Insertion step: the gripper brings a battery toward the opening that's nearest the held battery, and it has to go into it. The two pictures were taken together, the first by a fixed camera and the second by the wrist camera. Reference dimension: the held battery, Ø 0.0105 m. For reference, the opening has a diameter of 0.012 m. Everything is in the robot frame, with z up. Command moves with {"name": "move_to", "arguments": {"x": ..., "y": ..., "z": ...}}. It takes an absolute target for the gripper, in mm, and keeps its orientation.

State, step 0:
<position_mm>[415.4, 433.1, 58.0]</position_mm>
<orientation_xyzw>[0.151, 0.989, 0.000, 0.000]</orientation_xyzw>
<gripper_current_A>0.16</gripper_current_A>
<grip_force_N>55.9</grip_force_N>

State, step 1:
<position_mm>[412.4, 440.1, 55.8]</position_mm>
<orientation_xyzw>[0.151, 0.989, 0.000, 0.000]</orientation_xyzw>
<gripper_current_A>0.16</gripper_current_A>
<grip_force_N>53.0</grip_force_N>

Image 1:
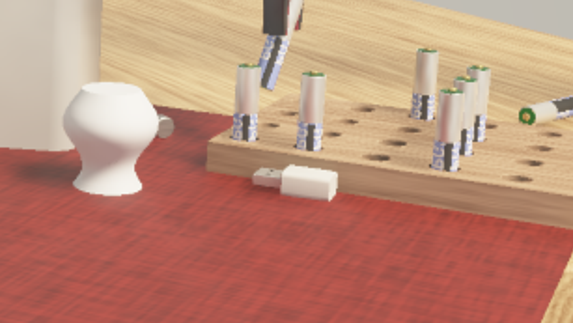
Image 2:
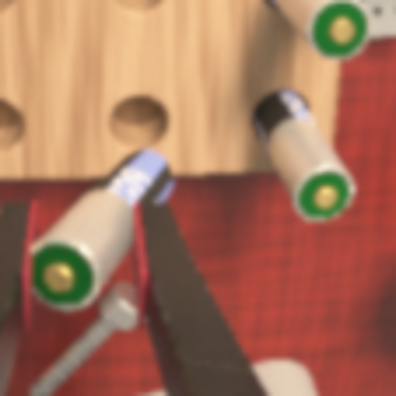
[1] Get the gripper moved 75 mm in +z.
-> {"name": "move_to", "arguments": {"x": 412.4, "y": 440.1, "z": 130.8}}
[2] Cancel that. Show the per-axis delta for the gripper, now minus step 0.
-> [-3.0, 7.0, -2.2]
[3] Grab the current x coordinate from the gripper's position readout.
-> 412.4 mm
